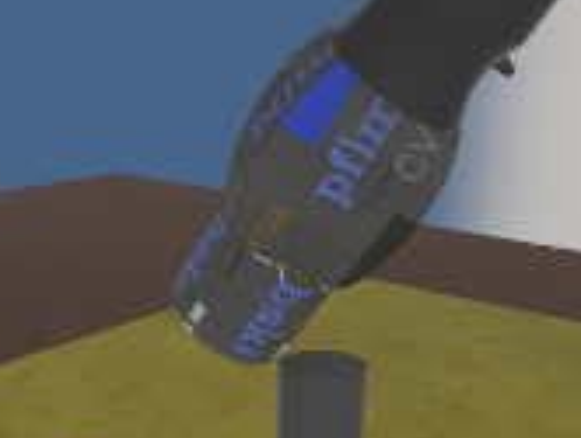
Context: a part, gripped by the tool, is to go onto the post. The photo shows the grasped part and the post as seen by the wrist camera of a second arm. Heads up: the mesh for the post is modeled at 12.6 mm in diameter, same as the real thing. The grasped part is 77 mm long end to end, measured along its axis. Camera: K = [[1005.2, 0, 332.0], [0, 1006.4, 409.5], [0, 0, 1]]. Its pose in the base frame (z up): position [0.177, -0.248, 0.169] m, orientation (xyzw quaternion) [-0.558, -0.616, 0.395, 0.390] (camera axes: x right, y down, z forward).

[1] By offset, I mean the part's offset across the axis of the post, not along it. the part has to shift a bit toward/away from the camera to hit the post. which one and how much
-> toward, 3 mm
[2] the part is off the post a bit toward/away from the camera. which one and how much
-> away, 3 mm
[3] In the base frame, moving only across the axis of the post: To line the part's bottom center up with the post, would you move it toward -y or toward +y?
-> +y
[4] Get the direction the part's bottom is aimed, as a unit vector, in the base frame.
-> [-0.21, -0.53, -0.82]
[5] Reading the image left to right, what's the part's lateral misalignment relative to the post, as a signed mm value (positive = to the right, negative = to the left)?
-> -13 mm
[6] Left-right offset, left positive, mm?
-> 13 mm
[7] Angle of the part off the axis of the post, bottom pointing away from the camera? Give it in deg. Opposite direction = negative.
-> 18.1
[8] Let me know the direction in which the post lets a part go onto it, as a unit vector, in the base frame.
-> [0.00, 0.00, -1.00]
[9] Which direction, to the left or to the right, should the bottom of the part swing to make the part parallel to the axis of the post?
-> Right
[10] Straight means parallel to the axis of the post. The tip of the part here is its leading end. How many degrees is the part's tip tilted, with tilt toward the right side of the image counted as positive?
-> -29.9°
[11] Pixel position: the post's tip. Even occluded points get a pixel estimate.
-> (322, 364)
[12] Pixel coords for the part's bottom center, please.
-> (228, 319)
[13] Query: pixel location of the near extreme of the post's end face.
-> (324, 380)
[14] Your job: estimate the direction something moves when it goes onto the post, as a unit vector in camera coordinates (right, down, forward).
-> [-0.04, 0.92, 0.38]
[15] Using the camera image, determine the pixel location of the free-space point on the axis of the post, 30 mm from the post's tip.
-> (331, 144)
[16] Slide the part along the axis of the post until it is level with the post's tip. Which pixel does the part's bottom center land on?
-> (228, 354)
